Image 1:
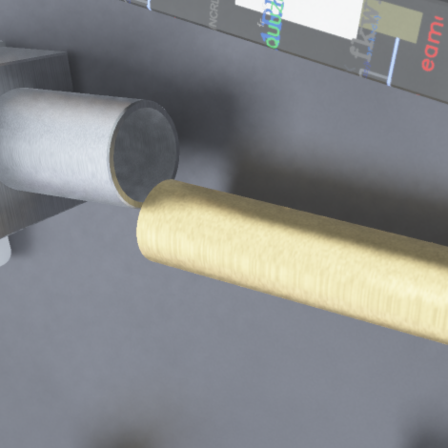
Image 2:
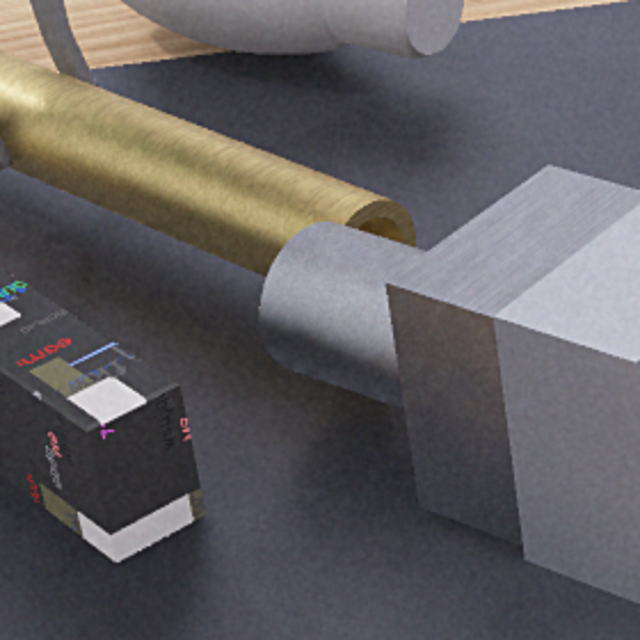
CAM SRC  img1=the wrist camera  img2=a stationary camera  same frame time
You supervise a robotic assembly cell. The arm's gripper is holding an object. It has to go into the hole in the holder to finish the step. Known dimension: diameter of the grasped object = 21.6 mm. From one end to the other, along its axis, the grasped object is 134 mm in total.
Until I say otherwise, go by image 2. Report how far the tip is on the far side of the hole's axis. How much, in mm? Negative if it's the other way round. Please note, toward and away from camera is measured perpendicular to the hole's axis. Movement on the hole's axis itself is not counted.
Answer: +14.8
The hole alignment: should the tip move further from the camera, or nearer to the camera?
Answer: Nearer
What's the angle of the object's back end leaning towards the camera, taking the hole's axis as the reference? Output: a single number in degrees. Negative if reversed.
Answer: -4
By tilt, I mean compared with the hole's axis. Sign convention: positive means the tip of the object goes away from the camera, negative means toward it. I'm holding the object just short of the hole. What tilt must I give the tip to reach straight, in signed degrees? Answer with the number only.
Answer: 4
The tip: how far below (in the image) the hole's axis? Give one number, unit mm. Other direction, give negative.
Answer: -9.7
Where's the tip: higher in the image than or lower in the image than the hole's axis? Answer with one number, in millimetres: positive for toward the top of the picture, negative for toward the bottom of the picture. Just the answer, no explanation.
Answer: +9.7
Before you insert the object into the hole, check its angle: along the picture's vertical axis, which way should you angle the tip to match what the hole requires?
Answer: Up
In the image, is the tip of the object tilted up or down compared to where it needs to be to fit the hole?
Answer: down
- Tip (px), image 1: (164, 220)
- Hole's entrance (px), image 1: (146, 155)
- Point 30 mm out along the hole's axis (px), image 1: (254, 169)
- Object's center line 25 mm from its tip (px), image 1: (250, 243)
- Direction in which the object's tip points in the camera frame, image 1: [-0.94, -0.24, 0.26]
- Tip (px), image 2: (373, 257)
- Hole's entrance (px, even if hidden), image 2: (310, 295)
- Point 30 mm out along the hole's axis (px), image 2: (187, 253)
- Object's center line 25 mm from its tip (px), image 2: (279, 219)
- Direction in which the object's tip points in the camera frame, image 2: [0.74, 0.28, -0.61]
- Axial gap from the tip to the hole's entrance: 1.1 mm
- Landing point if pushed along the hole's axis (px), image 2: (377, 259)
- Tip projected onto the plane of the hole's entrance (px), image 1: (161, 220)
